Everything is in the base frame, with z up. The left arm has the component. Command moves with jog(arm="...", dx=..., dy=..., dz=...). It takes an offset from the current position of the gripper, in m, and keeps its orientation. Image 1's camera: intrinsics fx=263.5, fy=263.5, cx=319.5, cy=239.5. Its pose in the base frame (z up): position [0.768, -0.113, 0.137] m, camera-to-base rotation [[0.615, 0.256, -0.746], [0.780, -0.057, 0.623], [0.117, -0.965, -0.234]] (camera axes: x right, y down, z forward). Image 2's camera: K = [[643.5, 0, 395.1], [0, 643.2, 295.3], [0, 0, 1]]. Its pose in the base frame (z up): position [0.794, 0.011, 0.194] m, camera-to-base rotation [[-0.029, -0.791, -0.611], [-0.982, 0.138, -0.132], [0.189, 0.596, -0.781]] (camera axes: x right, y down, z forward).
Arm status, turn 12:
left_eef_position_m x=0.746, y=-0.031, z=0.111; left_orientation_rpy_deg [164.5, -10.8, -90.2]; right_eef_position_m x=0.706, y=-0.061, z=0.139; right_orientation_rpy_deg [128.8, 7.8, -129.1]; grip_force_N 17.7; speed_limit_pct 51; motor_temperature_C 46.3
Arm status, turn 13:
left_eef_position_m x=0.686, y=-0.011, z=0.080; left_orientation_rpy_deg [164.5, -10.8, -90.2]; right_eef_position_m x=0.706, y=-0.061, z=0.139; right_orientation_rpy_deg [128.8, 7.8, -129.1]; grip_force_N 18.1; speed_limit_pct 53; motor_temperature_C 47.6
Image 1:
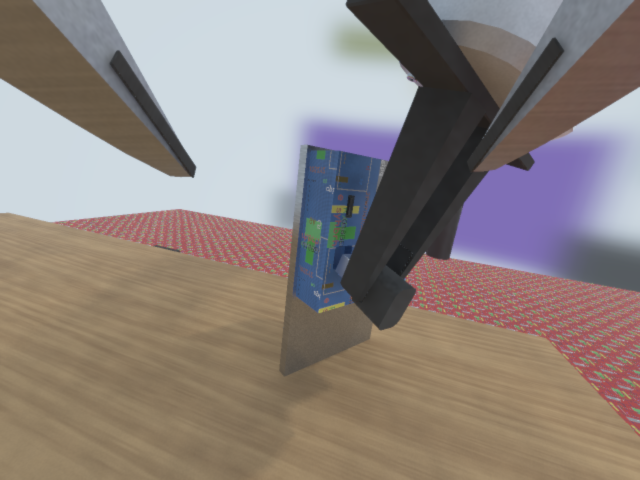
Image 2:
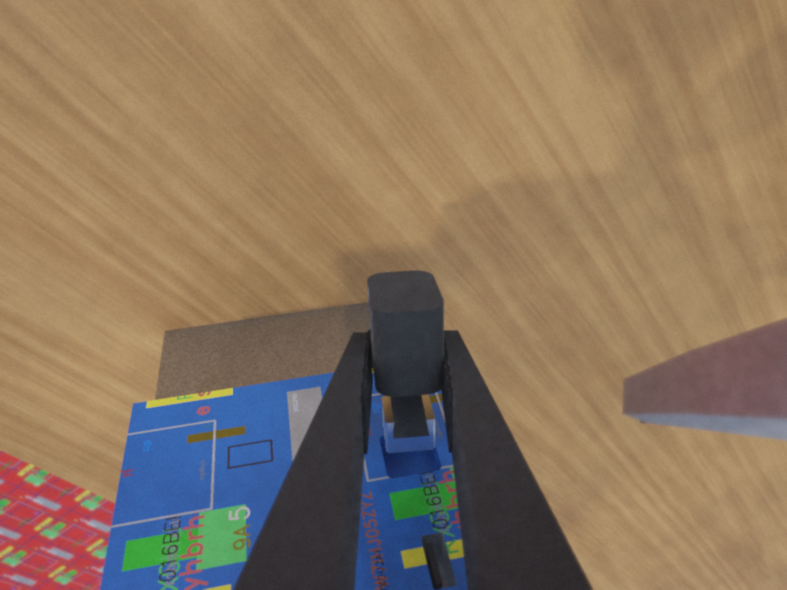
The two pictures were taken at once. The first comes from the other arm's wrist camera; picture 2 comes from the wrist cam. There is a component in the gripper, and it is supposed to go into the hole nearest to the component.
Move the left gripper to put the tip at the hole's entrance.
jog(arm="left", dx=-0.003, dy=0.000, dz=0.002)
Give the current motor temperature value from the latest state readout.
47.6 C
